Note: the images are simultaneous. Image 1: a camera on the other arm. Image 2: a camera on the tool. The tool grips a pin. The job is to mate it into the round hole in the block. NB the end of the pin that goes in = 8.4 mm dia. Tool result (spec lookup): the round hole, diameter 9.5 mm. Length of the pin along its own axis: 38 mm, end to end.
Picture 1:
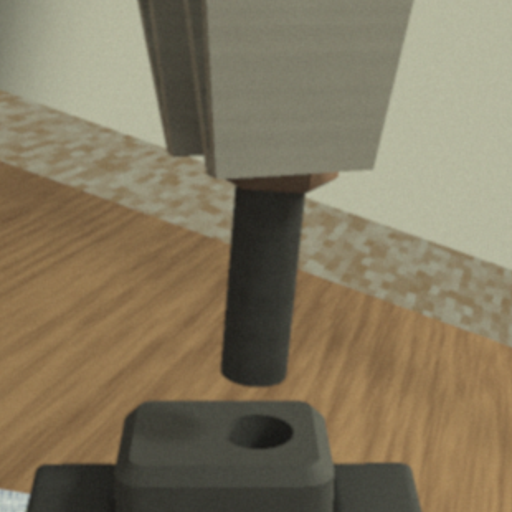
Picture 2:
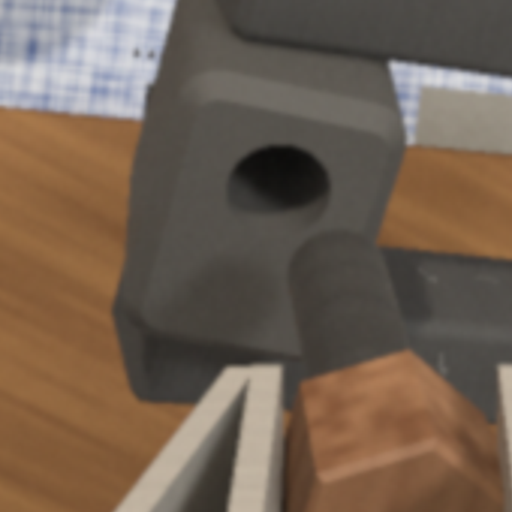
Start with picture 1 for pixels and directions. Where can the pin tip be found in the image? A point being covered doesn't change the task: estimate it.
x=253, y=372
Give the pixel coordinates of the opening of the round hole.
x=258, y=431
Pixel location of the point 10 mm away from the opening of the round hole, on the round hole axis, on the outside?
x=259, y=362
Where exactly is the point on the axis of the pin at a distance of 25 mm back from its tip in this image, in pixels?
x=271, y=181
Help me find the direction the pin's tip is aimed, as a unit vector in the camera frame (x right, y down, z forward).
[-0.08, 0.94, 0.32]
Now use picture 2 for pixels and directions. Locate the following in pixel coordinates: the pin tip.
x=336, y=273
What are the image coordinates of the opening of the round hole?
x=278, y=190
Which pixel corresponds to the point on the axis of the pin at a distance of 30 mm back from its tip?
x=386, y=477
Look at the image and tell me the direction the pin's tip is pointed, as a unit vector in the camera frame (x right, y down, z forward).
[-0.14, -0.31, 0.94]
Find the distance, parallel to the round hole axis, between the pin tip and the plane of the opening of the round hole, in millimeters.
11.0 mm
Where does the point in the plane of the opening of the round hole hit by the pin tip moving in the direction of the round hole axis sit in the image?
x=327, y=209
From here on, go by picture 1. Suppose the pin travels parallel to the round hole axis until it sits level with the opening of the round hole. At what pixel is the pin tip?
x=252, y=449
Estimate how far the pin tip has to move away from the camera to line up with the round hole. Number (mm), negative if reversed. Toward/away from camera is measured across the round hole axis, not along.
4.8
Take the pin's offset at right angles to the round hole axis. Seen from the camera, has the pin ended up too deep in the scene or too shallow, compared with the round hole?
Too shallow
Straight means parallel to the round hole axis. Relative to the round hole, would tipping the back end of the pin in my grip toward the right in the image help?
No
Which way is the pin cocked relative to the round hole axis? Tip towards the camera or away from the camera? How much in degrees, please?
away, 1.0°
